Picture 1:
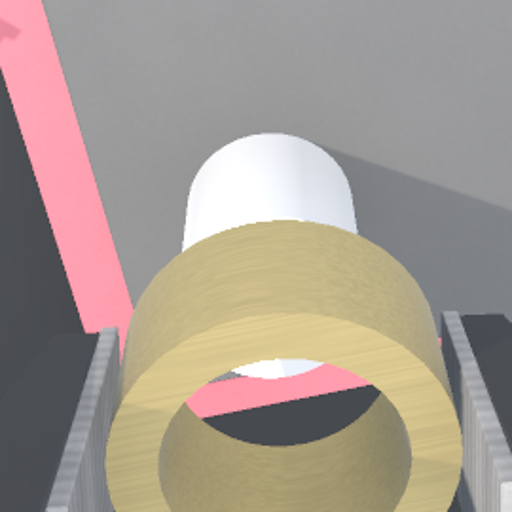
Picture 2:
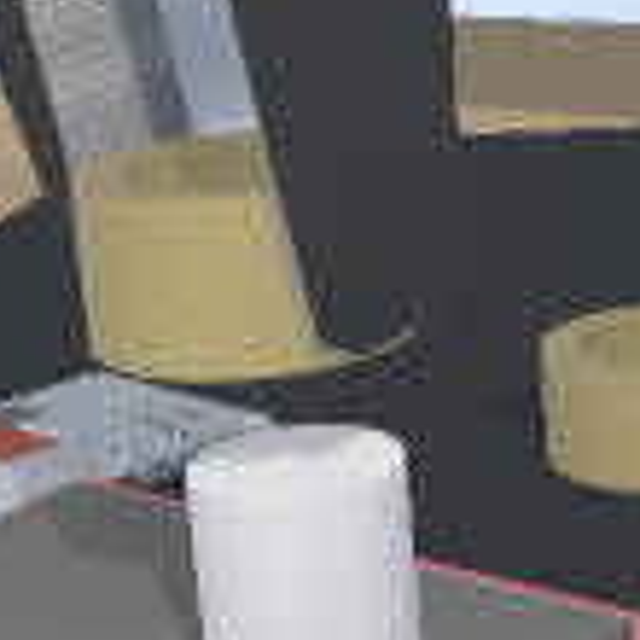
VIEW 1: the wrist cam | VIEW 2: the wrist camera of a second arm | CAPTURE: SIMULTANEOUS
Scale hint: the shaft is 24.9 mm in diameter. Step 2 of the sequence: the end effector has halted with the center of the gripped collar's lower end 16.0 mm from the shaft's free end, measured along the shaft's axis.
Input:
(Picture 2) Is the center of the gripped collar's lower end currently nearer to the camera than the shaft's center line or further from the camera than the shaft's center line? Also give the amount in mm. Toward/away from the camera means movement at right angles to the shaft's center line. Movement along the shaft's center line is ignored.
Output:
0 mm
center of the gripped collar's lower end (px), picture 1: (282, 356)
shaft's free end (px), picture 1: (272, 299)
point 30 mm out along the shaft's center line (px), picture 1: (275, 452)
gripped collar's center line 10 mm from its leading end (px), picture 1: (284, 409)
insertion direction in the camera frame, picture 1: [-0.07, -0.36, 0.93]
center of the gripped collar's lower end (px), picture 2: (258, 329)
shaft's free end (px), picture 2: (294, 461)
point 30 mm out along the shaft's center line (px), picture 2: (268, 202)
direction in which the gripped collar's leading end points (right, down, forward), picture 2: [0.10, 0.96, 0.26]
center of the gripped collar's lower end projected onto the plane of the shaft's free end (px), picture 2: (272, 465)
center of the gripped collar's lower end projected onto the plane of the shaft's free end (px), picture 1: (280, 283)

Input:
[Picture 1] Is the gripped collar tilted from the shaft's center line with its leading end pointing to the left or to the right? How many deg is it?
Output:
0 degrees
